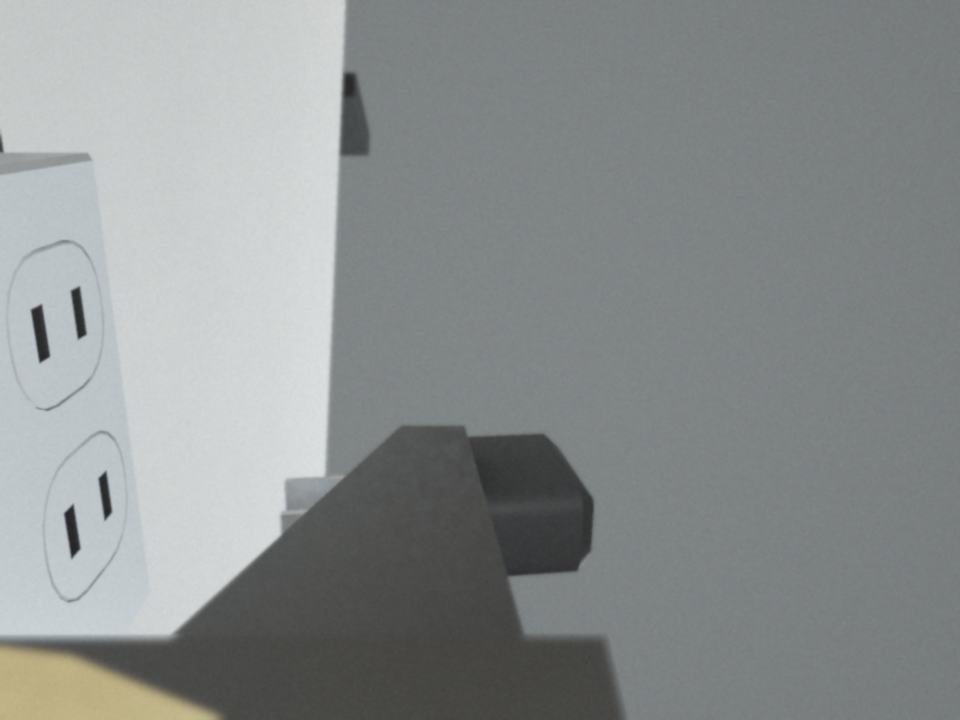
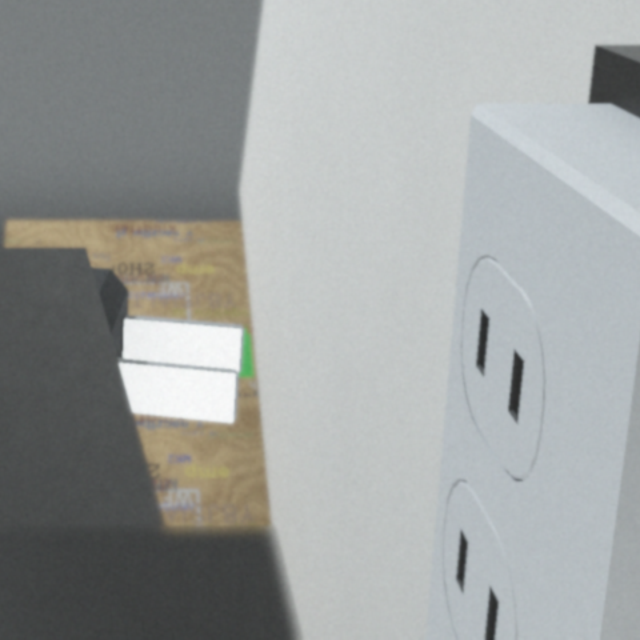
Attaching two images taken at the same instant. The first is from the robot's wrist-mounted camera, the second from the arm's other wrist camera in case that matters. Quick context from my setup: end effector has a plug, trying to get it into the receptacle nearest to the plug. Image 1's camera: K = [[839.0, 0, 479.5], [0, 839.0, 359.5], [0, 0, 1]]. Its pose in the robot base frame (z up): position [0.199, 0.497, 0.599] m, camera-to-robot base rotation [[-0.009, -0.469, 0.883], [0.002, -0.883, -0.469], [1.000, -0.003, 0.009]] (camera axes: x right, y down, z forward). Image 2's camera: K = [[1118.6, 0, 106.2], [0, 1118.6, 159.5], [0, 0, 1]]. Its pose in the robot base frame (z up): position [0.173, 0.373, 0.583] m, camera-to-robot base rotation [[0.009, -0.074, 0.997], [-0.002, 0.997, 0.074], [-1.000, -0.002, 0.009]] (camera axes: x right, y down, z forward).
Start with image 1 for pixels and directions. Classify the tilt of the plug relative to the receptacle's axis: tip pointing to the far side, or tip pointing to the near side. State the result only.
near side

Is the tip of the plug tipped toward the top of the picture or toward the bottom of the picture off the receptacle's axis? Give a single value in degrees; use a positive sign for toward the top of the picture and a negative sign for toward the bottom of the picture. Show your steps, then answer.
Tip at (282, 513)
30 mm back along its center line: (461, 503)
If it were straight, that would be at (463, 512)
The difference has a component of 9.1 px toward the top of the picture
At about 6.0 px/mm, that's 9.1 / 6.0 = 1.5 mm
Its rear end leans asin(1.5 / 30) = 3° that way, so its tip points toward the bottom of the picture
Final answer: -3

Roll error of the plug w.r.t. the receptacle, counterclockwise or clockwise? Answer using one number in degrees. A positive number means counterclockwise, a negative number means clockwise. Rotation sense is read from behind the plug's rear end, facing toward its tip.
-1

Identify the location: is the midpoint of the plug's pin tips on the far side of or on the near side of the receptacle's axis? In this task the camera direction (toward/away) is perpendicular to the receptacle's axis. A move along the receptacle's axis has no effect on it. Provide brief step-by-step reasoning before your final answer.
Image 1: tip at (282, 513), receptacle at (89, 512)
Image 2: tip at (240, 371), receptacle at (498, 363)
Let g be the gap along the axis, d the offset away from image 1's camera, and s the offset downward in image 1
s ≈ 0.2 mm
In image 1 it looks 29.1 mm out along the axis: 0.91 g + 0.41 d = 29.1
In image 2 it looks 1.1 mm across the axis (down is positive): -0.8 d - 0.61 s = 1.1
Solving: g = 32.7 mm, d = -1.5 mm
Final answer: near side
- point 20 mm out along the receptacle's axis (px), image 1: (209, 512)
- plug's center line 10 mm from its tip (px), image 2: (160, 364)
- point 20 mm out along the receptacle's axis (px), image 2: (339, 363)
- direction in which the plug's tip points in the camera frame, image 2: [0.99, 0.07, -0.15]
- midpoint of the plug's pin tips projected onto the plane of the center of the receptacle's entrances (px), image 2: (502, 372)
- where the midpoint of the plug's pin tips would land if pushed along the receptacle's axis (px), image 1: (85, 513)
